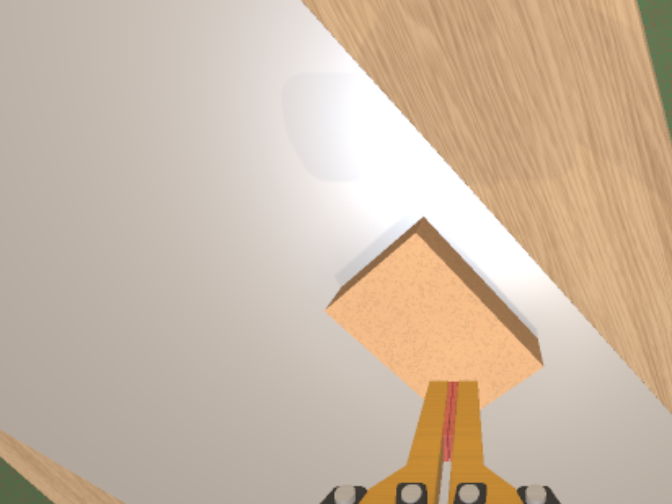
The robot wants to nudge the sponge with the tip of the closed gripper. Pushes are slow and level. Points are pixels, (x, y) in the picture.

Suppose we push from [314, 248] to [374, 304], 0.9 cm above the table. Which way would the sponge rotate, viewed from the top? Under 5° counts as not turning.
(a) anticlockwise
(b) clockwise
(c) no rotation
a
